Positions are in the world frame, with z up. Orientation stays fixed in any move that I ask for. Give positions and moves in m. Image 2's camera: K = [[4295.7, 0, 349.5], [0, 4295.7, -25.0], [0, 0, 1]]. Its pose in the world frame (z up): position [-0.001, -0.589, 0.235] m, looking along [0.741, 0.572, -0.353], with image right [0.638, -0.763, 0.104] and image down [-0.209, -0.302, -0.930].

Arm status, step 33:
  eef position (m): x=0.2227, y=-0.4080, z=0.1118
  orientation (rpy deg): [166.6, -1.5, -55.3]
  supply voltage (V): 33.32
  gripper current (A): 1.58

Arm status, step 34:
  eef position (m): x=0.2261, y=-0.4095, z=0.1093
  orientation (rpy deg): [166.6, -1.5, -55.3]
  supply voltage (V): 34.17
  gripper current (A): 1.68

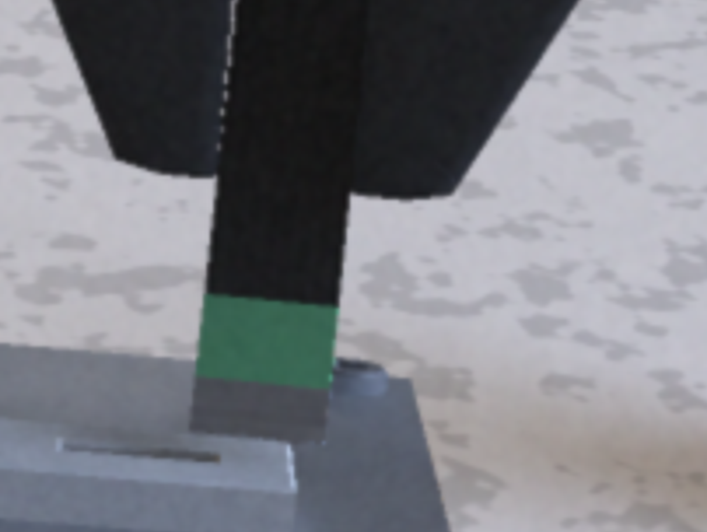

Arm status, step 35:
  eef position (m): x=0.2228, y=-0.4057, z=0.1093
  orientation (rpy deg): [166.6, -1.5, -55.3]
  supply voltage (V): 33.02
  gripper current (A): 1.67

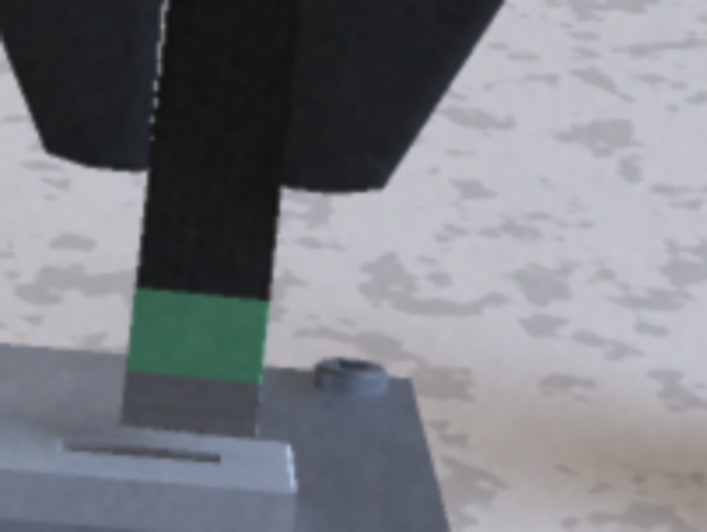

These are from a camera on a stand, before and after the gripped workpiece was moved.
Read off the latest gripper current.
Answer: 1.67 A
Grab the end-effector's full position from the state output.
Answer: x=0.2228, y=-0.4057, z=0.1093
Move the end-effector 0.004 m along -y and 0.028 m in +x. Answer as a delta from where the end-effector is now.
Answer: x=0.0280, y=-0.0040, z=0.0000
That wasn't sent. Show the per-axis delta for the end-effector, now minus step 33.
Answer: x=0.0001, y=0.0023, z=-0.0025
